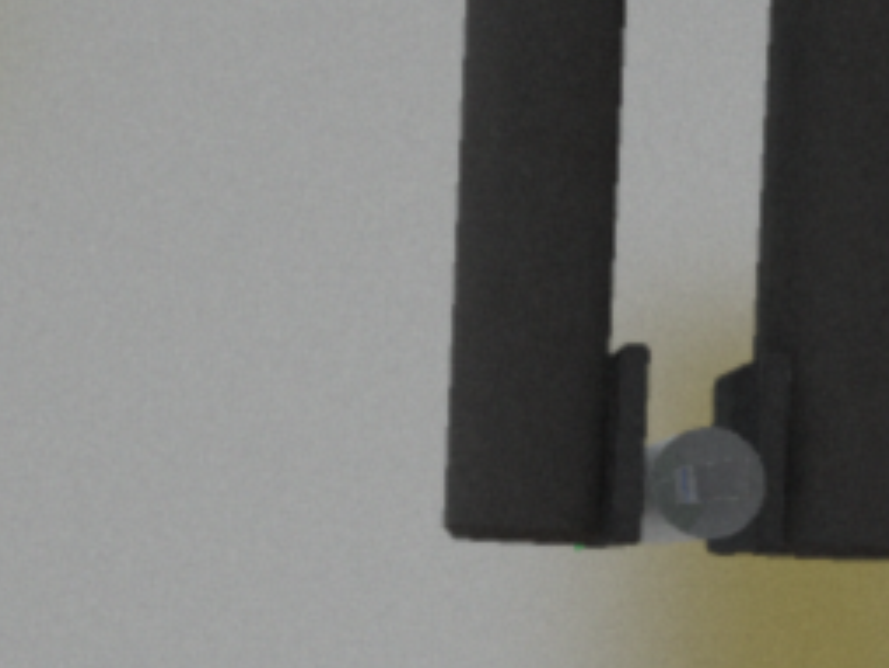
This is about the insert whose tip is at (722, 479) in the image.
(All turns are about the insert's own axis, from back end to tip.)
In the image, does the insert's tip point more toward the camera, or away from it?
Toward
